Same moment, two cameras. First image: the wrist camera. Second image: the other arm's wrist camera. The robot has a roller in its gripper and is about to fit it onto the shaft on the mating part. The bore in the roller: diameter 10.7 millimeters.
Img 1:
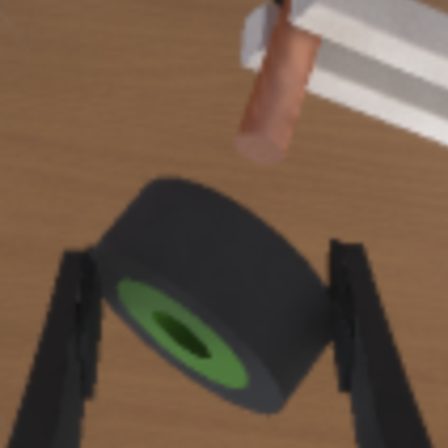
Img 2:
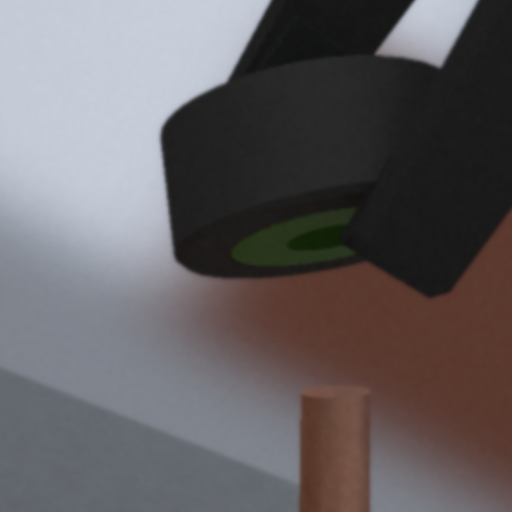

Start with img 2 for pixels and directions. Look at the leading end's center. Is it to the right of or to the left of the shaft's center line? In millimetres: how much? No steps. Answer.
0.7 mm left

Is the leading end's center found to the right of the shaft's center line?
no

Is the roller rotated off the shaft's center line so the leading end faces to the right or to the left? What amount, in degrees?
10° right

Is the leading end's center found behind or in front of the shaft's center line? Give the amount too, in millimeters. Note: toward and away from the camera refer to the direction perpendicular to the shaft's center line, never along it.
3.2 mm in front

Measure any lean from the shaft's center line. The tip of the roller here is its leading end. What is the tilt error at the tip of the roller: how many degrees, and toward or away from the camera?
16° toward the camera
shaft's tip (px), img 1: (259, 149)
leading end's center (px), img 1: (241, 258)
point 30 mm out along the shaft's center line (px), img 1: (202, 319)
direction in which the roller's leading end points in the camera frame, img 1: [0.59, -0.73, 0.35]
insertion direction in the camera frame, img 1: [0.29, -0.85, 0.44]
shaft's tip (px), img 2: (335, 391)
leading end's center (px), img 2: (331, 237)
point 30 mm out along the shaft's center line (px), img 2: (337, 135)
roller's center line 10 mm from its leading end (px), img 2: (317, 157)
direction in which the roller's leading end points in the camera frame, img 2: [0.20, 0.89, -0.41]
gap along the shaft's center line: 18.0 mm
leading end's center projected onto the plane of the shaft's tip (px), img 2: (330, 396)
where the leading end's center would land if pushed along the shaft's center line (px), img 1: (273, 160)
